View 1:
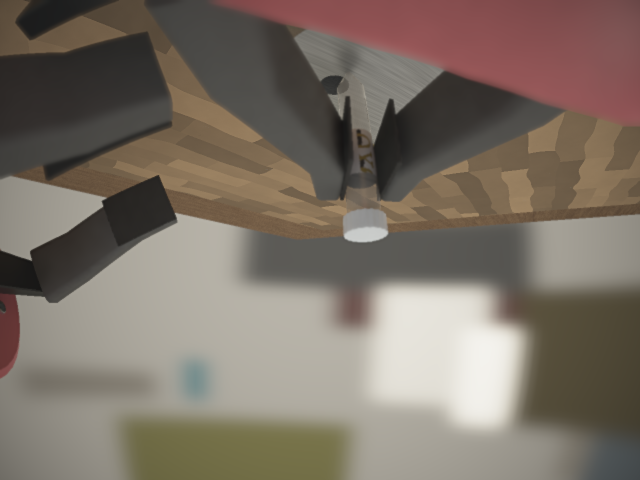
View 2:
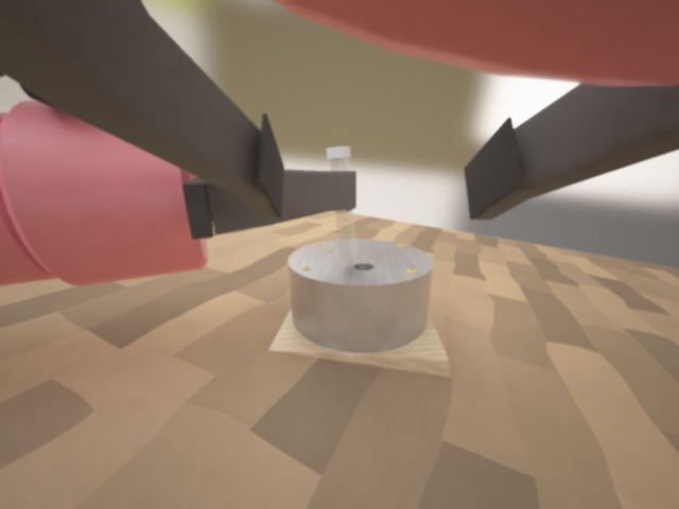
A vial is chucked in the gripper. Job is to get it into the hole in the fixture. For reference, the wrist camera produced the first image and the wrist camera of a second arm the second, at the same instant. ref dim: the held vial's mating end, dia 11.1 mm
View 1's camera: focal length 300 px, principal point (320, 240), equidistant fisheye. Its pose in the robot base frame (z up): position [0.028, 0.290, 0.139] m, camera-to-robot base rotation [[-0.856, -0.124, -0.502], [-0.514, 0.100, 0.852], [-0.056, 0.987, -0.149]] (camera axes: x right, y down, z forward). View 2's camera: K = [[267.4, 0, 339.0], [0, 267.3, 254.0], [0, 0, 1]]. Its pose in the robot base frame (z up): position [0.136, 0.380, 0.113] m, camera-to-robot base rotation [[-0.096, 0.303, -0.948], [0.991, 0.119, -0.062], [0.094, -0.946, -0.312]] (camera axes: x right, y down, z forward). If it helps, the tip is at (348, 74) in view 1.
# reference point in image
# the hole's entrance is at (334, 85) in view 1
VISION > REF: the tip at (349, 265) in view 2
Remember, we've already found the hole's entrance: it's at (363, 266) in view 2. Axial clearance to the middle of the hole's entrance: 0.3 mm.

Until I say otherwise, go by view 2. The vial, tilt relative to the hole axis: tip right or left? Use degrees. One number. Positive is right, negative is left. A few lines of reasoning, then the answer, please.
Tip at (349, 265)
50 mm back along its center line: (341, 189)
If it were straight, that would be at (349, 189)
The difference has a component of 7.3 px left
At about 1.63 px/mm, that's 7.3 / 1.63 = 4.5 mm
Its rear end leans asin(4.5 / 50) = 5° that way, so its tip points right
Answer: 5
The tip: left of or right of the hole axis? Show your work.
Tip at (349, 265), hole at (363, 266)
Gap along the axis ≈ 0.3 mm
Pushed straight in, it lands at (349, 265)
Its miss has a component of 14.6 px left
Scale that way ≈ 1.5 px/mm
Offset = 14.6 / 1.5 = 9.7 mm
Answer: Left
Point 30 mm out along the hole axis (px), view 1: (335, 138)
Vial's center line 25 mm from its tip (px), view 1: (353, 114)
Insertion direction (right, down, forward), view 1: [0.00, -0.97, 0.24]
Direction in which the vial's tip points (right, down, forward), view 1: [-0.02, -0.95, 0.32]
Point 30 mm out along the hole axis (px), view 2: (364, 222)
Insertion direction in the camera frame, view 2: [0.01, 0.95, 0.30]
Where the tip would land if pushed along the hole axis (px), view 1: (348, 74)
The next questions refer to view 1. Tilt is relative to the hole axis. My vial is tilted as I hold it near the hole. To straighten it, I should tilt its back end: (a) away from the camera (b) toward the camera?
a
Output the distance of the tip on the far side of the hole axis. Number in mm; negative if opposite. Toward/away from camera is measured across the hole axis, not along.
-7.2
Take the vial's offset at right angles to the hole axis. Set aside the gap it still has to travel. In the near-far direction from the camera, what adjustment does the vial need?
Move it farther from the camera.
